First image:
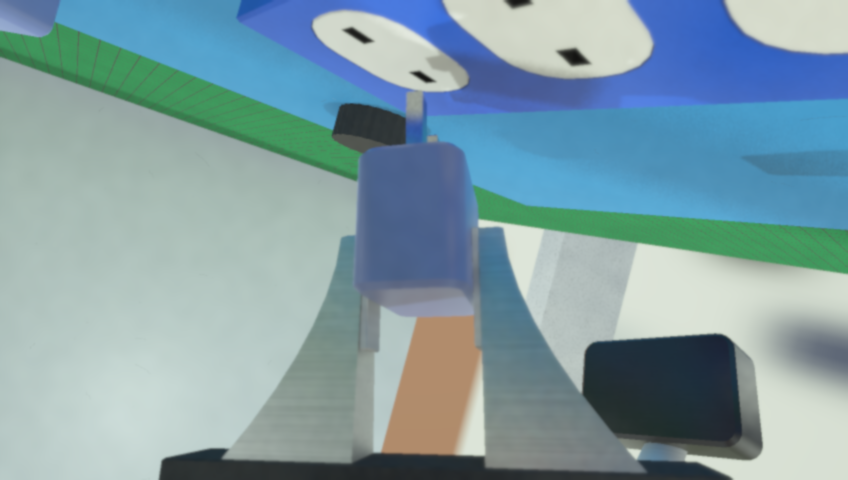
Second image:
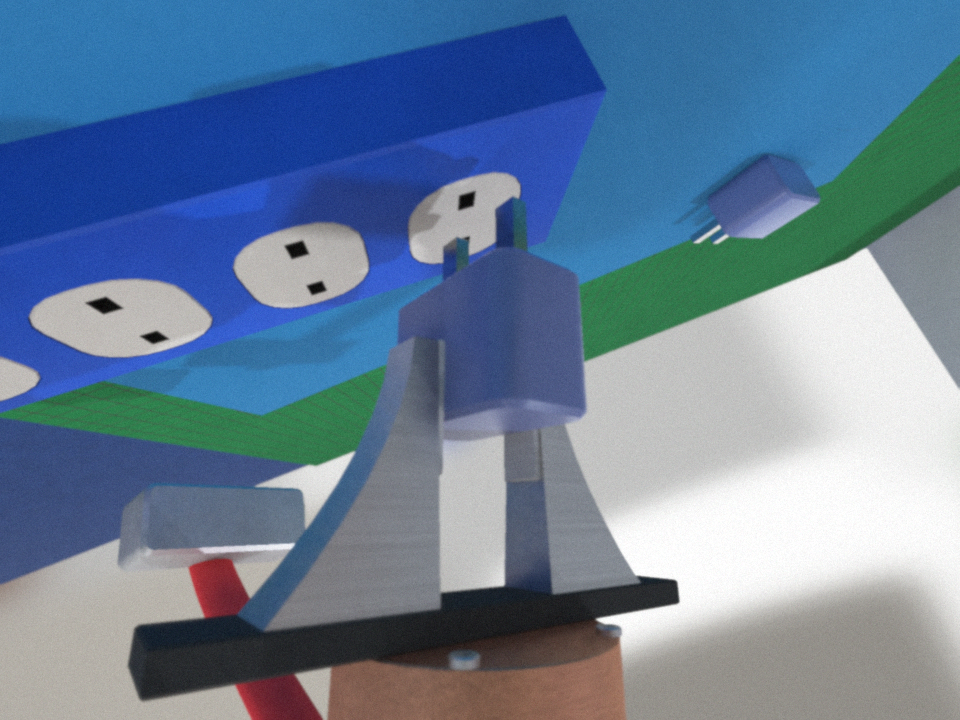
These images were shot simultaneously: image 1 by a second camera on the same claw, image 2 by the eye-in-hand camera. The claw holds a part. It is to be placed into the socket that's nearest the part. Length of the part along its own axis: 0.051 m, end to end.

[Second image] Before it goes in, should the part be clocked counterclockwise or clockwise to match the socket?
counterclockwise
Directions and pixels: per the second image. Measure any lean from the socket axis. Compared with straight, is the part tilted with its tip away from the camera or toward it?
It's tilted with its tip away from the camera.
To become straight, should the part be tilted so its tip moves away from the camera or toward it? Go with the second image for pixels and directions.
It should be tilted so its tip moves toward the camera.
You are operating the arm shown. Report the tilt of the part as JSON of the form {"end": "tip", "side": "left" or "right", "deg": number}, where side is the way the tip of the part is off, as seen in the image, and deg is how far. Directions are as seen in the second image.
{"end": "tip", "side": "right", "deg": 20}
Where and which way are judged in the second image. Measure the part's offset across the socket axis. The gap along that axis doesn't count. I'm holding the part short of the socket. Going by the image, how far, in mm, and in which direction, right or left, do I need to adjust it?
4.1 mm, left
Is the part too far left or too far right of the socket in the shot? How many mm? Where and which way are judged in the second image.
Right, 4.1 mm
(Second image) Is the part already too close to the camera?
Yes
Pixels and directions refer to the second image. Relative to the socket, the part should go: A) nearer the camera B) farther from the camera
B
